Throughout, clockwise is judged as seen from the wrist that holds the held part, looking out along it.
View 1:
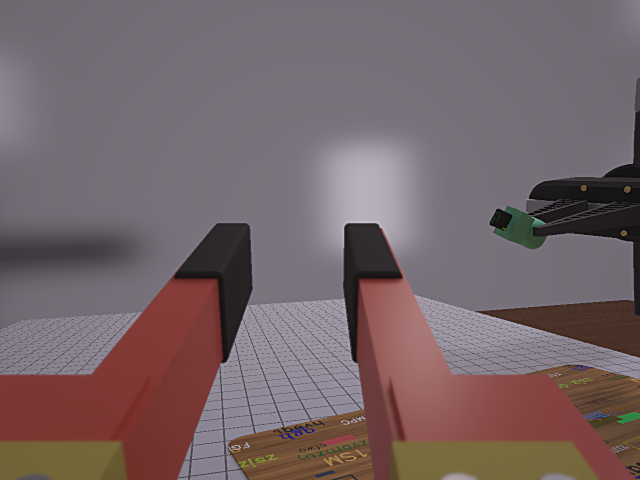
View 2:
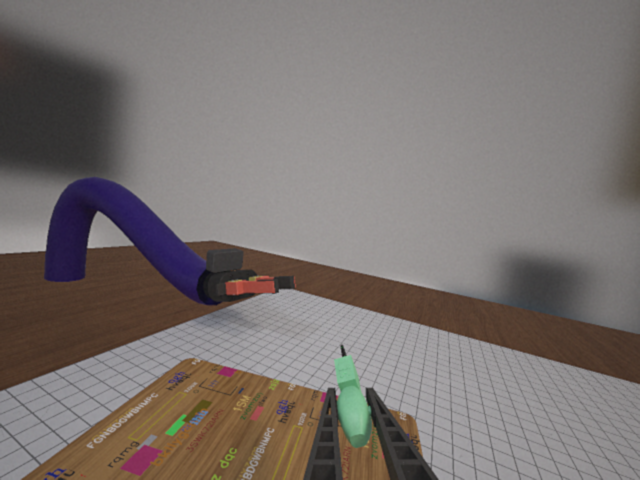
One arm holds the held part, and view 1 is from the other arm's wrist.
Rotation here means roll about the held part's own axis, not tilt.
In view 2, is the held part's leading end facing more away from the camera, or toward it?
Away
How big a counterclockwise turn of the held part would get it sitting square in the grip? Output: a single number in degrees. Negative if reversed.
-17.4
